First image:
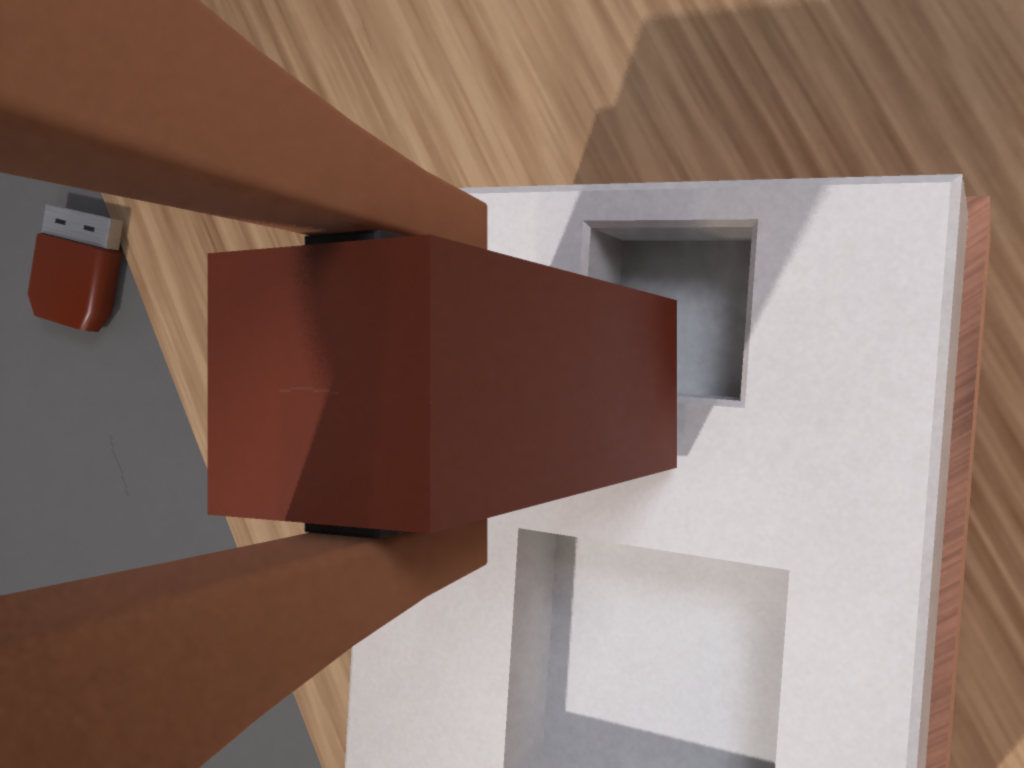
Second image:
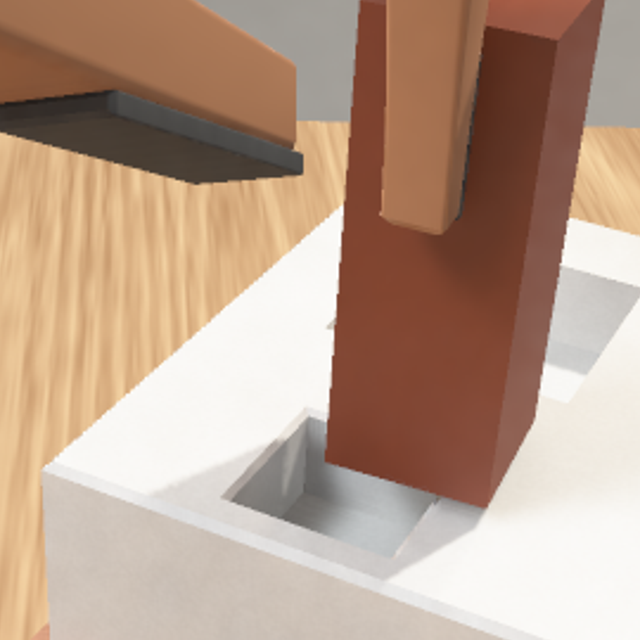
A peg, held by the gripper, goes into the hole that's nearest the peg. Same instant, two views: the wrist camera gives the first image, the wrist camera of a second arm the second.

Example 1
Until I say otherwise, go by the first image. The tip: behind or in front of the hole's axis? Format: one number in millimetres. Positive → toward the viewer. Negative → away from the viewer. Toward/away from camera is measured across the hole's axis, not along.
-7
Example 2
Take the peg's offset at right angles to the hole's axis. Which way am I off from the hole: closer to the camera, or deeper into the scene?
Deeper into the scene.
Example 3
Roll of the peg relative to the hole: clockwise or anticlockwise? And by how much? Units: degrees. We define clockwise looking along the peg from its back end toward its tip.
4° anticlockwise
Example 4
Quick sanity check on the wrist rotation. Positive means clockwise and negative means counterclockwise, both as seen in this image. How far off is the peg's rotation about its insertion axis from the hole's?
-4°
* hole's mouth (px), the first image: (660, 310)
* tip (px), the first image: (598, 384)
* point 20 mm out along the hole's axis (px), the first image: (607, 298)
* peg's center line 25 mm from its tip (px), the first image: (517, 384)
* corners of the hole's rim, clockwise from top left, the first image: (588, 226), (750, 225), (738, 400), (577, 388)
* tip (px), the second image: (432, 440)
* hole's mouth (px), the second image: (347, 478)
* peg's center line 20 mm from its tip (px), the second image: (448, 312)
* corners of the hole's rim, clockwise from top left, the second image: (308, 410), (460, 460), (391, 554), (228, 496)
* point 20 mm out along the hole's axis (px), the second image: (358, 348)
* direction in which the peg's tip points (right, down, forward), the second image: [-0.07, 0.82, 0.57]
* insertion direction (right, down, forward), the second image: [-0.07, 0.82, 0.57]
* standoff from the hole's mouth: 2 mm
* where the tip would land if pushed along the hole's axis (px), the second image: (430, 455)
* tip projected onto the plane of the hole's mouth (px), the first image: (604, 384)
